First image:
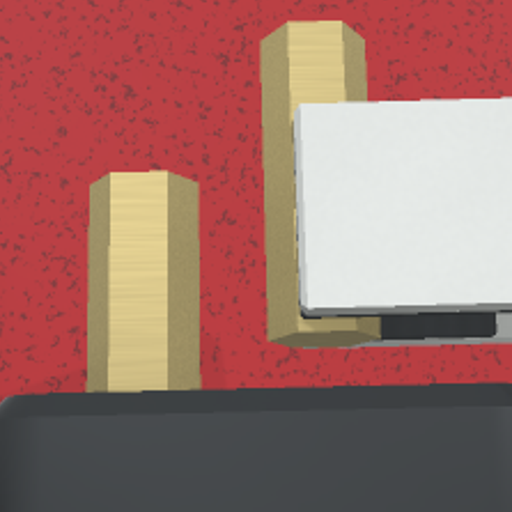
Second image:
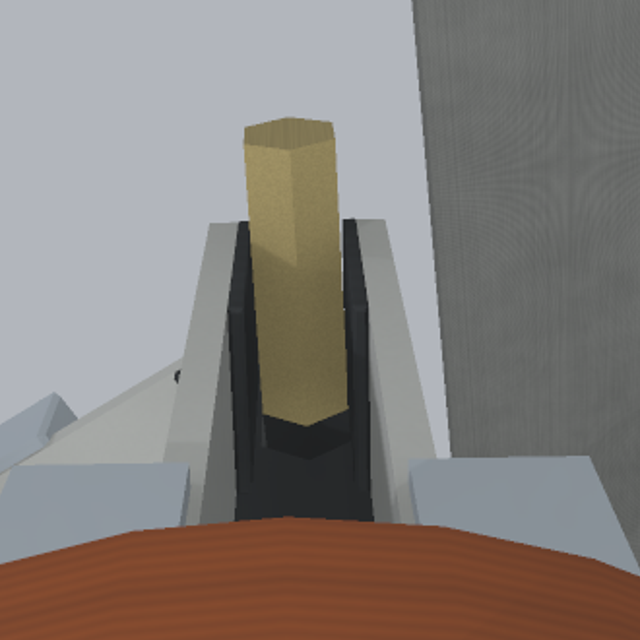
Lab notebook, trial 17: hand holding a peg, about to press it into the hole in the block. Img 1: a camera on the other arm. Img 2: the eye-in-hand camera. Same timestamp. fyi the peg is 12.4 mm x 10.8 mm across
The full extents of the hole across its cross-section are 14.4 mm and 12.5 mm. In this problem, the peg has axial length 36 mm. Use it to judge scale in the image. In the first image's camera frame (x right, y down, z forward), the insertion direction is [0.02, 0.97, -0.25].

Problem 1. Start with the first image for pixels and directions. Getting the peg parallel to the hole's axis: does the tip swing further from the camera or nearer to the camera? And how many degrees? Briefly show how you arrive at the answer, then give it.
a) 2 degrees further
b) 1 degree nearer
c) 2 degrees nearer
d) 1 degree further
Tip at (324, 339)
30 mm back along its center line: (314, 85)
If it were straight, that would be at (315, 81)
The difference has a component of 3.8 px further from the camera
At about 2.82 px/mm, that's 3.8 / 2.82 = 1.3 mm
Its back end leans asin(1.3 / 30) = 2° that way, so its tip points nearer to the camera
Answer: a

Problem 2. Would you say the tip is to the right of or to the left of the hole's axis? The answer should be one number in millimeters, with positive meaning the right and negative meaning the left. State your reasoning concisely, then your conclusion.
Tip at (324, 339), hole at (299, 397)
Gap along the axis ≈ 6.2 mm
Pushed straight in, it lands at (326, 396)
Its miss has a component of 27.0 px to the right
Scale that way ≈ 9.2 px/mm
Offset = 27.0 / 9.2 = 2.9 mm
Answer: +2.9

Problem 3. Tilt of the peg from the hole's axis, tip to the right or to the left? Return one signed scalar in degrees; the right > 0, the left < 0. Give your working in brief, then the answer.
Tip at (324, 339)
30 mm back along its center line: (314, 85)
If it were straight, that would be at (315, 81)
The difference has a component of 1.5 px to the left
At about 8.57 px/mm, that's 1.5 / 8.57 = 0.2 mm
Its back end leans asin(0.2 / 30) = 0° that way
Answer: 0

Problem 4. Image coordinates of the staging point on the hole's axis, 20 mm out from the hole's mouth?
(294, 218)

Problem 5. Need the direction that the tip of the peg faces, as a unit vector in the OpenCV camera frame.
[0.03, 0.96, -0.29]

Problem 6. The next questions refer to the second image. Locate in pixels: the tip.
(304, 396)

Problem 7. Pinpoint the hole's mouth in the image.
(308, 425)

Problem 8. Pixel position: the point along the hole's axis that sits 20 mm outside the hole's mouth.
(293, 288)

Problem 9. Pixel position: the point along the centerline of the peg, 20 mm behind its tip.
(296, 253)

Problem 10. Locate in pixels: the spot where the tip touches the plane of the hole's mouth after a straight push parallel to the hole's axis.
(309, 439)

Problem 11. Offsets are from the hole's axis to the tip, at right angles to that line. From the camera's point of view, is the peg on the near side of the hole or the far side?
The near side.
